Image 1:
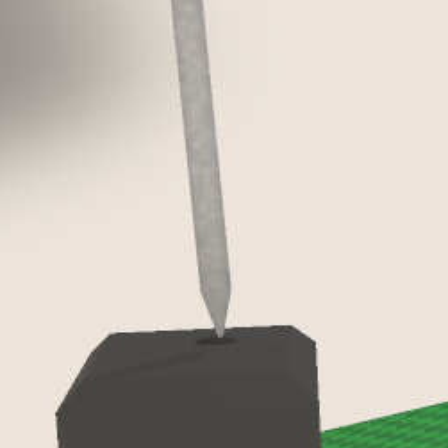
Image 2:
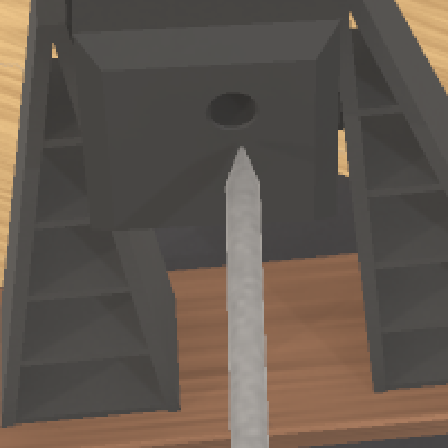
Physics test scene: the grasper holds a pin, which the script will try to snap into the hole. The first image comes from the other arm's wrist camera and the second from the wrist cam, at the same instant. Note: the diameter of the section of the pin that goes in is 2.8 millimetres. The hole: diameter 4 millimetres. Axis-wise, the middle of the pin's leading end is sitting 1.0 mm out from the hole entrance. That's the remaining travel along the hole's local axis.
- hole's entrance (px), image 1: [216, 339]
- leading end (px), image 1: [220, 336]
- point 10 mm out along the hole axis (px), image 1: [209, 230]
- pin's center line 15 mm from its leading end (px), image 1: [203, 169]
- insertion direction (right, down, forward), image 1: [0.06, 0.99, 0.14]
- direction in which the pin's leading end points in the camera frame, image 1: [0.10, 0.99, 0.13]
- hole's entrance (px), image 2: [232, 111]
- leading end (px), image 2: [241, 148]
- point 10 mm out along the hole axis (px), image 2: [239, 204]
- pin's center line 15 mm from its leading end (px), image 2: [245, 291]
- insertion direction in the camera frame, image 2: [-0.06, -0.71, 0.70]
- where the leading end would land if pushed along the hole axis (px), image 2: [241, 139]
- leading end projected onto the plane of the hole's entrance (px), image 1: [221, 347]
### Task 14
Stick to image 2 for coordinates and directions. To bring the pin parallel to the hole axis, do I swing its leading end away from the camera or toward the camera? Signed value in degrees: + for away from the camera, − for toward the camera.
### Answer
0
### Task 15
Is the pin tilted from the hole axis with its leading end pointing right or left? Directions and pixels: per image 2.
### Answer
right
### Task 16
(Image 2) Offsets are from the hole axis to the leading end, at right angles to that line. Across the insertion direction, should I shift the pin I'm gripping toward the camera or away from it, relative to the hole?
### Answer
I should shift it toward the camera.
